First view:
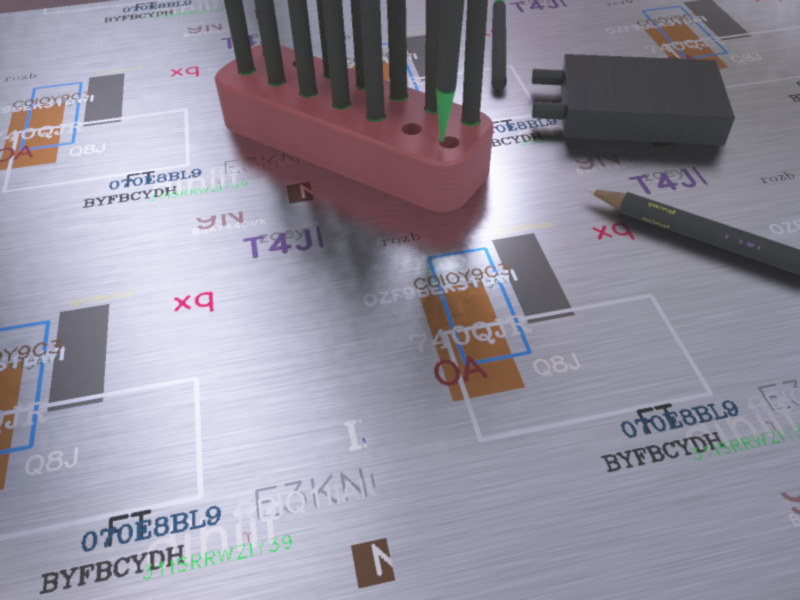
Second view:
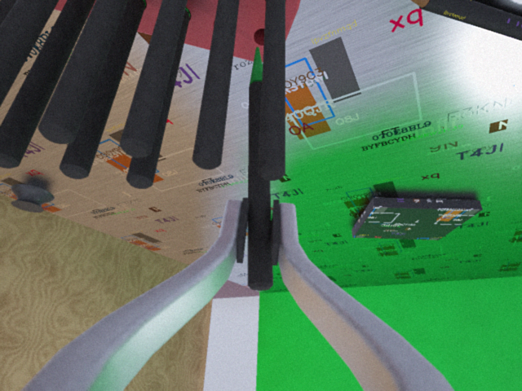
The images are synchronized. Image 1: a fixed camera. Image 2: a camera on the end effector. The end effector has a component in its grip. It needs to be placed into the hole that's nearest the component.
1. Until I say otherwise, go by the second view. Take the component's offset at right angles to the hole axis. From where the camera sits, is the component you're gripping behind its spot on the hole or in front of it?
Behind
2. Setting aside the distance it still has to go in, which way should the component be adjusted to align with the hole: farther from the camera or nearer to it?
Nearer
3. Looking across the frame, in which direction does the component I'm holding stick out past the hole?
To the left.
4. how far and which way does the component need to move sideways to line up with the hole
2.1 mm right
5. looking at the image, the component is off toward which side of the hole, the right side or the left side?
the left side
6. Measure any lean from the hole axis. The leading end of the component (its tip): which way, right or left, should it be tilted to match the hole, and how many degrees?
Right, 2.8°
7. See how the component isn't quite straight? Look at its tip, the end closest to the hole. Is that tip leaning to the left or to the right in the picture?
Left
